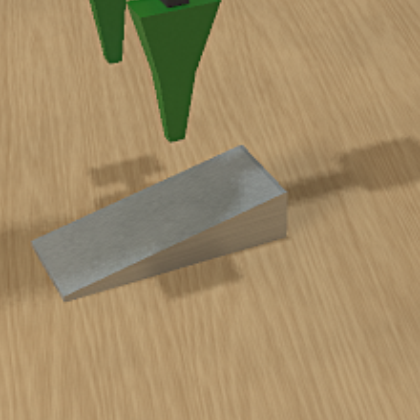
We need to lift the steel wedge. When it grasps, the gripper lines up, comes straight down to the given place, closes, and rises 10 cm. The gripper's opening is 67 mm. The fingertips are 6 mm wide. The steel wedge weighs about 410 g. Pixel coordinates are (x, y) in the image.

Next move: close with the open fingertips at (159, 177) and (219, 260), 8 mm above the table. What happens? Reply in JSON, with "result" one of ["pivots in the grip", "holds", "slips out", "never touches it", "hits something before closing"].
{"result": "holds"}
